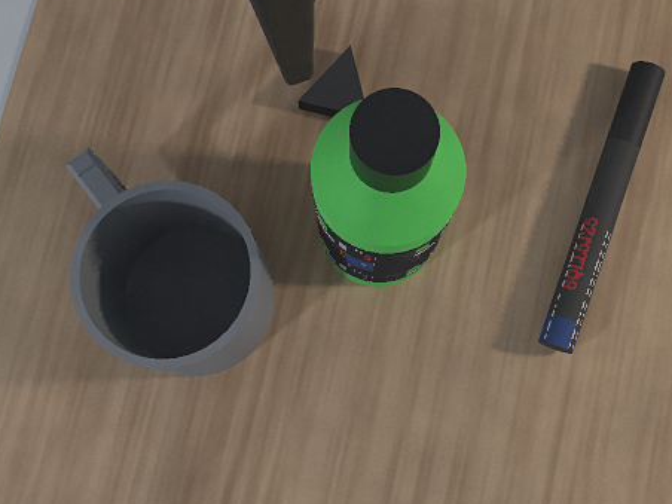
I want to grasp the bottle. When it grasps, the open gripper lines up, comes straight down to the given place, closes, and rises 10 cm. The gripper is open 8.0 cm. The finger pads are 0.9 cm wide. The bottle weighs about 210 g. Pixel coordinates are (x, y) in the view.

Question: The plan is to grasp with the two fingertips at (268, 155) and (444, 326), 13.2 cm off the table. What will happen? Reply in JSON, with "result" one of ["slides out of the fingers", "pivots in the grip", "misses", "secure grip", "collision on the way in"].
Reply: {"result": "misses"}
